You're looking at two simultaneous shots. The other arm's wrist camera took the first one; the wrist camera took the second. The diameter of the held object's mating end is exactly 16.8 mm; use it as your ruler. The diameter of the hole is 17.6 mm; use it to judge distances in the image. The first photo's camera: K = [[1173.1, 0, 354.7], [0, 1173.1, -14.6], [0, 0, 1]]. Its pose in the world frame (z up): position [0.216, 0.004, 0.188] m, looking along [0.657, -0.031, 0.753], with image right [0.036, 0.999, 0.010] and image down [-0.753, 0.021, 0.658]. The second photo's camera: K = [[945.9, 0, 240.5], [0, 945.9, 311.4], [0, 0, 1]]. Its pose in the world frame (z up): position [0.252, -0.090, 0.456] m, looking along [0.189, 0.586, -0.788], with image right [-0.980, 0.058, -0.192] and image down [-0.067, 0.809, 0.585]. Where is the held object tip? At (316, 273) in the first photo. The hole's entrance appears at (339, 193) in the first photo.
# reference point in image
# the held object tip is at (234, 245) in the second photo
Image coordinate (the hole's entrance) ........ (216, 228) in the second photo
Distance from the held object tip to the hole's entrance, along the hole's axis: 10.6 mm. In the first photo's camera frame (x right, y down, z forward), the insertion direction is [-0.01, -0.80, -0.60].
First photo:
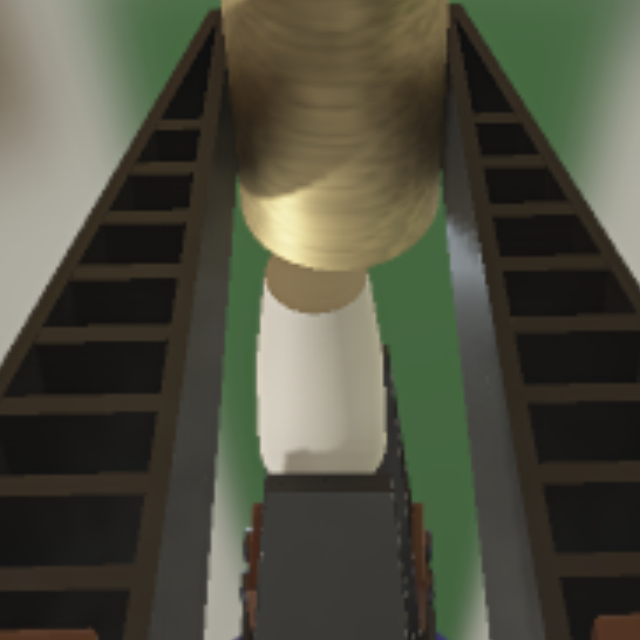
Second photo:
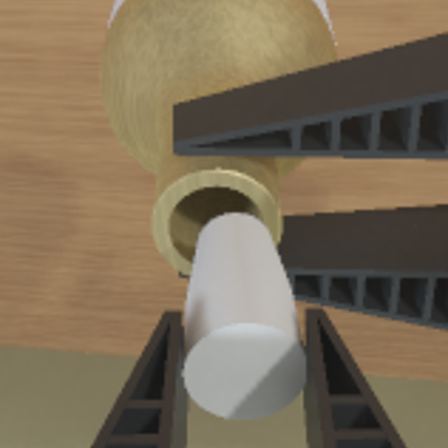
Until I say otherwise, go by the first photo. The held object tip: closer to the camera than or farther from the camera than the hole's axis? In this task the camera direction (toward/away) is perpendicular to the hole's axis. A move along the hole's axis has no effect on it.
closer
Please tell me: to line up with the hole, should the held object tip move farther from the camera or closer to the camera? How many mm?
farther, 3 mm
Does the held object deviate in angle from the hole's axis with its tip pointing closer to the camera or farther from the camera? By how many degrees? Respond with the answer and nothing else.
farther, 2 deg
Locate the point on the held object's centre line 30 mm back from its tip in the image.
(322, 420)
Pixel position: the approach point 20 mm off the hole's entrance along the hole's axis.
(342, 298)
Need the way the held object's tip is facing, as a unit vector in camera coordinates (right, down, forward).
[-0.01, -0.82, -0.57]
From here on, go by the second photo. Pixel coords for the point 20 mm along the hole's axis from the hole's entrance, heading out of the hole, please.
(215, 291)
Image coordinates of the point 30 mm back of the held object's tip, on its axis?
(244, 355)
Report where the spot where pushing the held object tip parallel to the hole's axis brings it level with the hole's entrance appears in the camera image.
(234, 214)
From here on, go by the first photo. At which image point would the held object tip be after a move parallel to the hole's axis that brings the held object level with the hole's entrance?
(313, 214)
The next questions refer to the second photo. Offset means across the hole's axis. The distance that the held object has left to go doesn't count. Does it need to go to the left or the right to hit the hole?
left
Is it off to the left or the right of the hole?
right
